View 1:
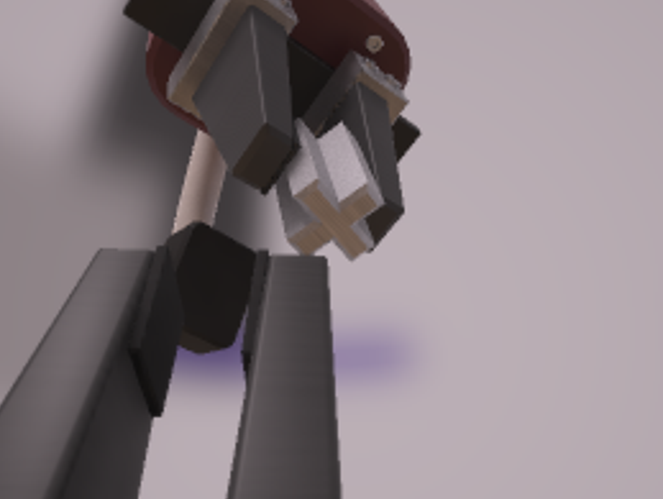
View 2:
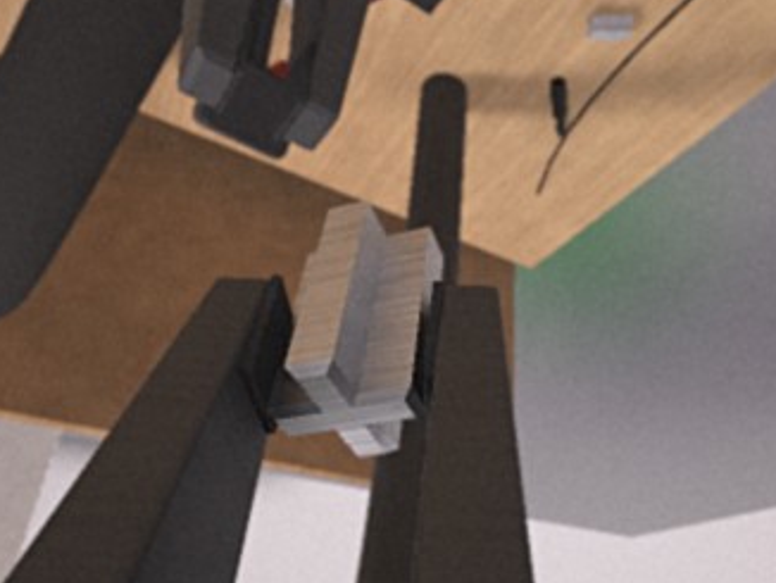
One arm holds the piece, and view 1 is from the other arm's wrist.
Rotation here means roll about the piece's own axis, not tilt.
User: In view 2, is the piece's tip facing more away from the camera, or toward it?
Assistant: away
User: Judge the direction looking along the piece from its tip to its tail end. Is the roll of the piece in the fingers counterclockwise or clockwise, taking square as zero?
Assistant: clockwise
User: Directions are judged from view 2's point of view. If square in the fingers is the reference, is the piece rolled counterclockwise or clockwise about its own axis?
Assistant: counterclockwise
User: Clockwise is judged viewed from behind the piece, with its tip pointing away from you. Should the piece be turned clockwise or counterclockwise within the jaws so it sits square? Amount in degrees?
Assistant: clockwise, 18 deg
